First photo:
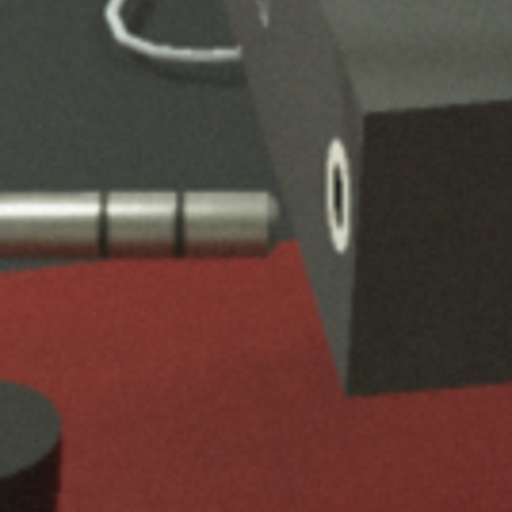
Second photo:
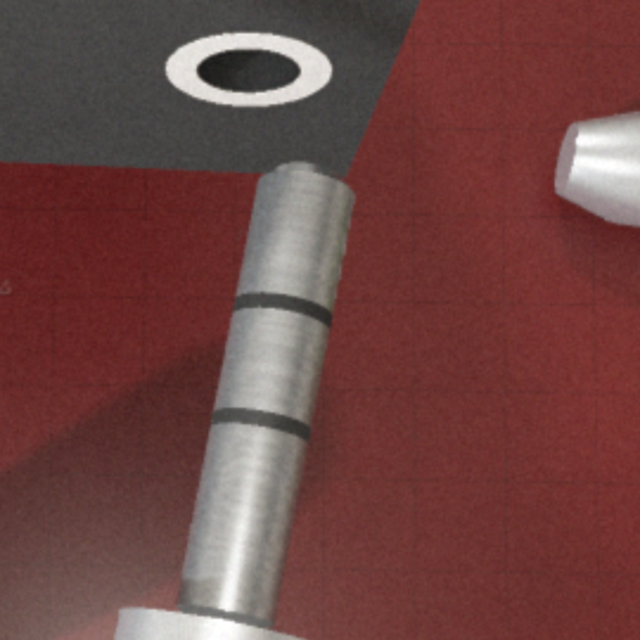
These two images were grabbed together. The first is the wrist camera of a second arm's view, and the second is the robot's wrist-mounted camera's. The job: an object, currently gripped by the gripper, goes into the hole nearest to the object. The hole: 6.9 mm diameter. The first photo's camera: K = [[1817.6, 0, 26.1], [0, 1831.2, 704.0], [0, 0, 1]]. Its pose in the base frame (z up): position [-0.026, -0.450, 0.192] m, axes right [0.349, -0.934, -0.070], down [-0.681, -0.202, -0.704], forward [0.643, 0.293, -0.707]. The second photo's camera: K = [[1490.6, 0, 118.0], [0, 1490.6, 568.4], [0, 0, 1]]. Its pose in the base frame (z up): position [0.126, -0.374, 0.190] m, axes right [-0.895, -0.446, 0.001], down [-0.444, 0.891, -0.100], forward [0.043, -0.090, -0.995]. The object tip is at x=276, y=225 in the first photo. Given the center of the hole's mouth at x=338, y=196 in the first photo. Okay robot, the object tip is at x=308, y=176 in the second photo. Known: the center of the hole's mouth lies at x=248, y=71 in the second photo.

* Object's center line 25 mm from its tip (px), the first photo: x=25, y=226
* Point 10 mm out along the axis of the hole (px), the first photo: x=239, y=205
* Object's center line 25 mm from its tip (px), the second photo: x=237, y=551
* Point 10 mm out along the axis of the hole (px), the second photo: x=242, y=219
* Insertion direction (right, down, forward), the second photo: [0.05, -0.99, 0.10]
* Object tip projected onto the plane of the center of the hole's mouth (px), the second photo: x=312, y=74
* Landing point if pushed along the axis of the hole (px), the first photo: x=346, y=218
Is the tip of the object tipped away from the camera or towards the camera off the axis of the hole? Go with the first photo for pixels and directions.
Towards
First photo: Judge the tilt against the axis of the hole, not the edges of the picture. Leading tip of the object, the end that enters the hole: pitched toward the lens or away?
Toward the lens
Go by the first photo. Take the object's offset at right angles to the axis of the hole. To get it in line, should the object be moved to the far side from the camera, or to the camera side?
To the far side from the camera, 4 mm.
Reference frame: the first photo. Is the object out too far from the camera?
No
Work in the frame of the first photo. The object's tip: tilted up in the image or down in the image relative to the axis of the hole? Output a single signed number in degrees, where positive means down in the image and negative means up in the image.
5
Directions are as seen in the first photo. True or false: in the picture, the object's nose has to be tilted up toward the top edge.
True
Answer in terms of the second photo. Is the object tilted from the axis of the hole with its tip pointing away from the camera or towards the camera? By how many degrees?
Away, 1 degree
